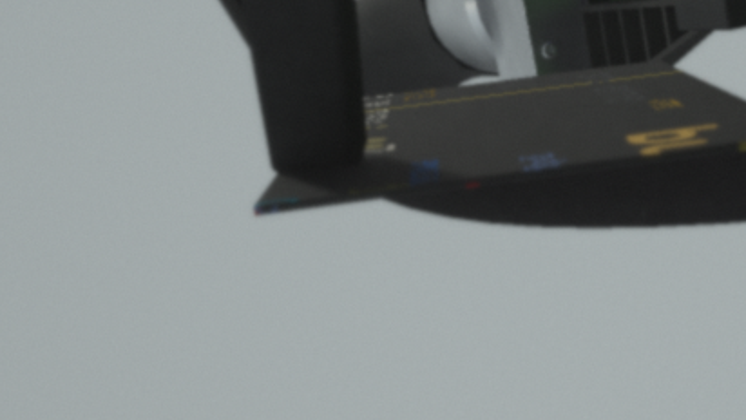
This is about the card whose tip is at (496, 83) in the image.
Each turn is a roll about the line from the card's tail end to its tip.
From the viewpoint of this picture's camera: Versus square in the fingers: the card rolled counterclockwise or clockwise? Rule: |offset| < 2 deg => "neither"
Counterclockwise
